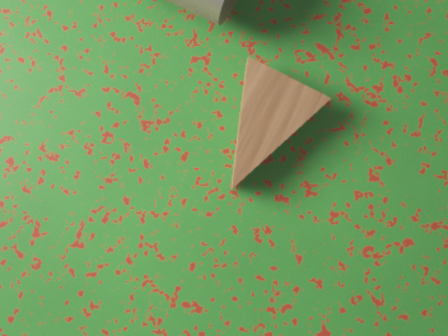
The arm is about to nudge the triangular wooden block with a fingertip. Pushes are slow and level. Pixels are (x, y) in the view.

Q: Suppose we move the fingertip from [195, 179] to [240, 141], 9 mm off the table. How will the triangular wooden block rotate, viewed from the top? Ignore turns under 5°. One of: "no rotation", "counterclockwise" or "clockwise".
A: counterclockwise
